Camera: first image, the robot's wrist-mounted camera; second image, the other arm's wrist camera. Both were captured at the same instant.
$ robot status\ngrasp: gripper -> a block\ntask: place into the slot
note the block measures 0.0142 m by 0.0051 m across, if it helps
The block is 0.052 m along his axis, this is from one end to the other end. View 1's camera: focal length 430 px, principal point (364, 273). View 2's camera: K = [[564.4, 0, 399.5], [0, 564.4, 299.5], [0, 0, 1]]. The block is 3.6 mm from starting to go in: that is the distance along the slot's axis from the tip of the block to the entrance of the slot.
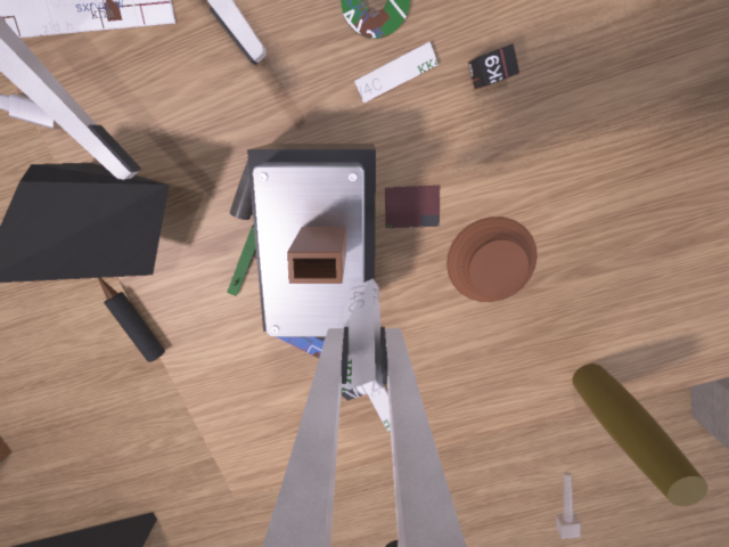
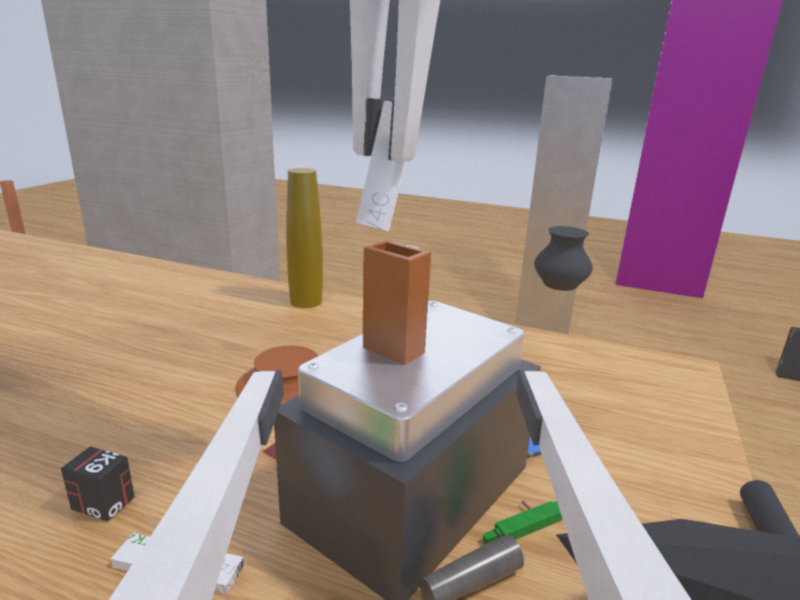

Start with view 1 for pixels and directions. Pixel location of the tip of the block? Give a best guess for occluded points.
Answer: (361, 288)

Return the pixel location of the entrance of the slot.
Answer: (314, 268)

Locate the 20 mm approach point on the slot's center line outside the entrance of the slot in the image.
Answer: (309, 285)

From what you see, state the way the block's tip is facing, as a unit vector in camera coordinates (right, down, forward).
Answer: [0.00, -0.64, 0.77]

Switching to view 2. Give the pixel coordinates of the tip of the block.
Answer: (372, 227)

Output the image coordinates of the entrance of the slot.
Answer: (397, 249)

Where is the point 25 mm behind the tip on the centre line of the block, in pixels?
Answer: (386, 169)

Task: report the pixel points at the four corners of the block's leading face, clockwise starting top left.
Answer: (355, 222), (357, 223), (388, 231), (387, 230)

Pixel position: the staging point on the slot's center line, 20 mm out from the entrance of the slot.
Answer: (398, 200)

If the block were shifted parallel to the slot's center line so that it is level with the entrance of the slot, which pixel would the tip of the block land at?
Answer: (372, 235)

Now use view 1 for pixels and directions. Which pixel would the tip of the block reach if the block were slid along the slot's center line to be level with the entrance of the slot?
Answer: (361, 285)

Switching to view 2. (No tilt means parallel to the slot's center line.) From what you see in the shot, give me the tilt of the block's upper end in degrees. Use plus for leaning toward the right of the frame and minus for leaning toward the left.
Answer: 12.2°

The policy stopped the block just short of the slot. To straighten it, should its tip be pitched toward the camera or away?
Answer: Its tip should be pitched away from the camera.

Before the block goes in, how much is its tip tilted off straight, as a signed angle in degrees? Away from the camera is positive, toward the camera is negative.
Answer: -15.6°

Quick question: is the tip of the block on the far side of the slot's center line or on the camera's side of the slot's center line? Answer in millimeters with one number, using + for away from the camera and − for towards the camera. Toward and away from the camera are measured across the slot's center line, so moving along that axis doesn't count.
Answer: 19

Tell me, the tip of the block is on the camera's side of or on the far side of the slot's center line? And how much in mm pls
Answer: far side, 19 mm

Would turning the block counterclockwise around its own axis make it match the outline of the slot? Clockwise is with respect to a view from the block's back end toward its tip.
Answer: no

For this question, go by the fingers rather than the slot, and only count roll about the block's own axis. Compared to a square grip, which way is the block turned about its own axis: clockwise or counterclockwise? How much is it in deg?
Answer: counterclockwise, 31.1°

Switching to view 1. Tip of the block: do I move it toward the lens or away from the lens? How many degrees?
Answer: Away from the lens, 19.4°

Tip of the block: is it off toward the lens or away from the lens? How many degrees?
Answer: Toward the lens, 19.4°
